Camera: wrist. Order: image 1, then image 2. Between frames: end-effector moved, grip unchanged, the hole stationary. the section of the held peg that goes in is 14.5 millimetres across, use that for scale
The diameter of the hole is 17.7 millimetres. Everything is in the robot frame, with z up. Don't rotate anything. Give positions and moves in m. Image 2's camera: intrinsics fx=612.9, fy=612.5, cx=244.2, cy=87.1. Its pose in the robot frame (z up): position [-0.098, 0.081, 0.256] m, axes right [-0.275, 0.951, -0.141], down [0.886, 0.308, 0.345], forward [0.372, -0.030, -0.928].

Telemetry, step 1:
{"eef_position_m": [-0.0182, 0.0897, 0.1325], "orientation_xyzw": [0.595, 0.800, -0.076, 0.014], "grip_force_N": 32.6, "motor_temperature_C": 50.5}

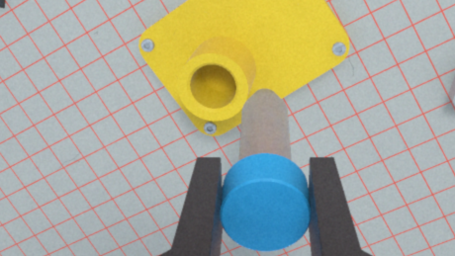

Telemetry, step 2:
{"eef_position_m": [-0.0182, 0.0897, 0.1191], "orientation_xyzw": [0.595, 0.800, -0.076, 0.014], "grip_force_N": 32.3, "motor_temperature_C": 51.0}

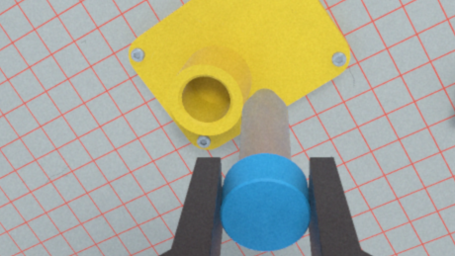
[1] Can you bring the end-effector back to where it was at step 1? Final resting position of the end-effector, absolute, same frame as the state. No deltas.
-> [-0.0182, 0.0897, 0.1325]
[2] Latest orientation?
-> [0.595, 0.800, -0.076, 0.014]
